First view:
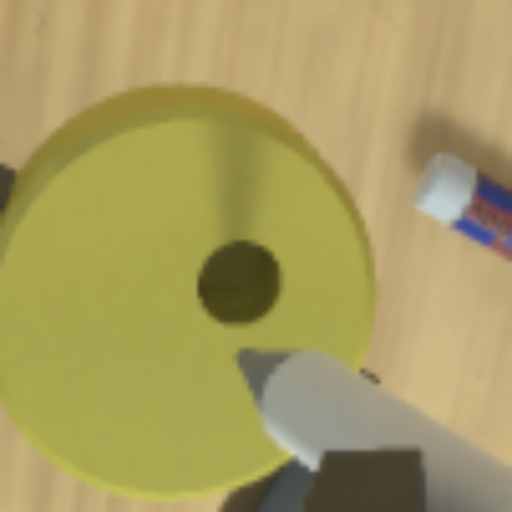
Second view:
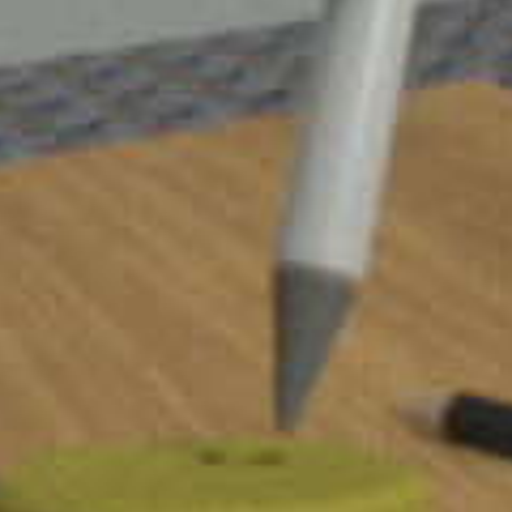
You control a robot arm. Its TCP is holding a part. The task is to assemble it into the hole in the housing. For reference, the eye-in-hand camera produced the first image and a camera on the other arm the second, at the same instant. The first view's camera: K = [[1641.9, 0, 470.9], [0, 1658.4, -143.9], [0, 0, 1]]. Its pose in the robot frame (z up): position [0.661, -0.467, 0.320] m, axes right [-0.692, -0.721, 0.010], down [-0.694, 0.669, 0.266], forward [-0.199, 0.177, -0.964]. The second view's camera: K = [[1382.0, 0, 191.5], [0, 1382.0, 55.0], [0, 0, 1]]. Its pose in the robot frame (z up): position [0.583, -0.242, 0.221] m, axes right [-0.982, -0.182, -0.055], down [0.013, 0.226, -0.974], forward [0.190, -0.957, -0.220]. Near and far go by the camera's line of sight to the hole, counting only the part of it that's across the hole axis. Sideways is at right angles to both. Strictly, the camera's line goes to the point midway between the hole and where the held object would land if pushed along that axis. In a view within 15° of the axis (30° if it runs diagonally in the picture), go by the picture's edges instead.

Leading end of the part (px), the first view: (243, 357)
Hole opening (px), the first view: (240, 283)
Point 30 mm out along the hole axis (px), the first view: (271, 359)
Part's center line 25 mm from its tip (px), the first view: (335, 420)
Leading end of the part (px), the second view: (283, 433)
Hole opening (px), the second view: (241, 459)
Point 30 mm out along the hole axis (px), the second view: (238, 185)
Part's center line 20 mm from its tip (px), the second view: (320, 248)
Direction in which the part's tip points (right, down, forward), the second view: [-0.22, 0.94, -0.28]
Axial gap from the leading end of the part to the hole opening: 3.6 mm
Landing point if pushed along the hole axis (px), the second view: (283, 468)
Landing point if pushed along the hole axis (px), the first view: (240, 348)
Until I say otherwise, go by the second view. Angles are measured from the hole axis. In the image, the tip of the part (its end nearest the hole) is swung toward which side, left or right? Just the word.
left
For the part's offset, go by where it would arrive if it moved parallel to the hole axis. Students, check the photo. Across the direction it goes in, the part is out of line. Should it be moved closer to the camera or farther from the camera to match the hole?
Farther
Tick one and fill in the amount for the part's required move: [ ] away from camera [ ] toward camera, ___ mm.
Away from camera, 6.2 mm
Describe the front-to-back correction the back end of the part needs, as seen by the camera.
Leaning toward the camera
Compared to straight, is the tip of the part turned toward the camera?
Yes
